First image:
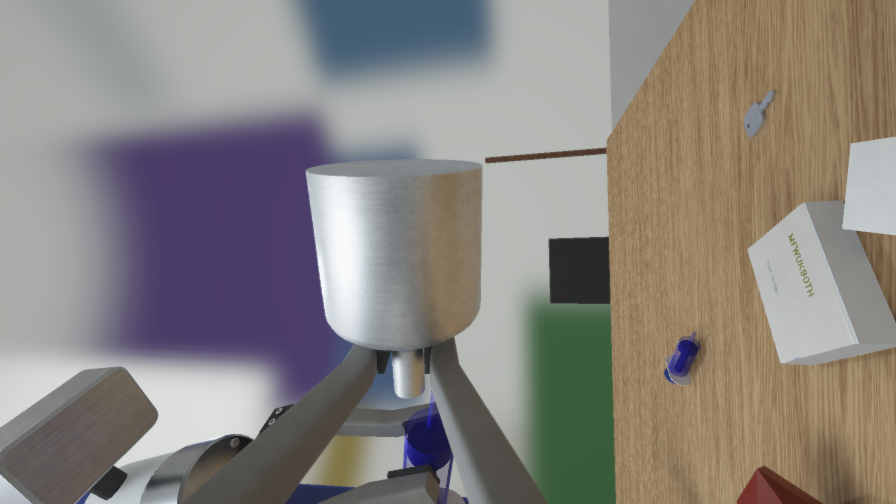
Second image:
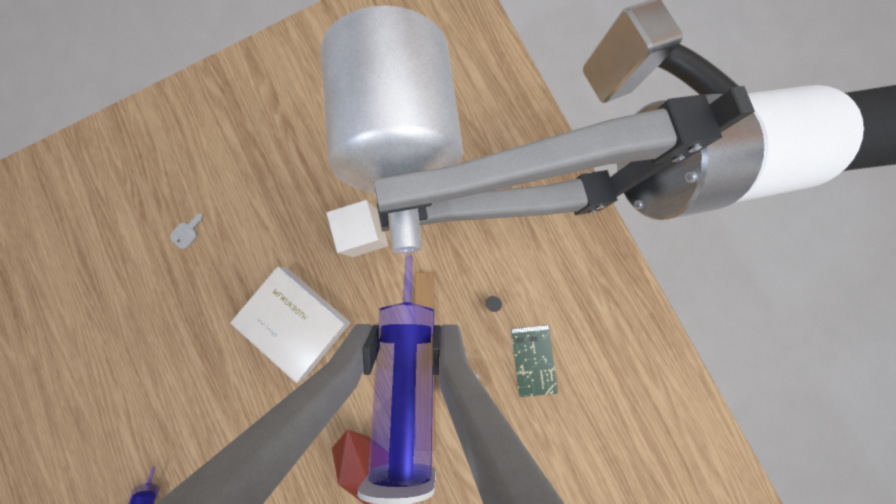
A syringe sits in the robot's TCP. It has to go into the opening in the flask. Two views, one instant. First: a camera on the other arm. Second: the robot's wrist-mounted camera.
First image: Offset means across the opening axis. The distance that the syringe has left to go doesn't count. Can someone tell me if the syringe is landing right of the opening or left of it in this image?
It's landing right of it.
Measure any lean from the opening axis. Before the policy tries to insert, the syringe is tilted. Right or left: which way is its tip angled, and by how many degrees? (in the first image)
Right, 5 degrees
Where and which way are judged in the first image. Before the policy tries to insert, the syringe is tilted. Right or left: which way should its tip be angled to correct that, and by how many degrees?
Left, 5 degrees
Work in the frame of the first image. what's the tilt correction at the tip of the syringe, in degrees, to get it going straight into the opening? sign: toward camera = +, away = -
-9°
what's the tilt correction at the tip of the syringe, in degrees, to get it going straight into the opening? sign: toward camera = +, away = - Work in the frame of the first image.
-9°
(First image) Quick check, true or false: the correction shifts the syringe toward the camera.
False
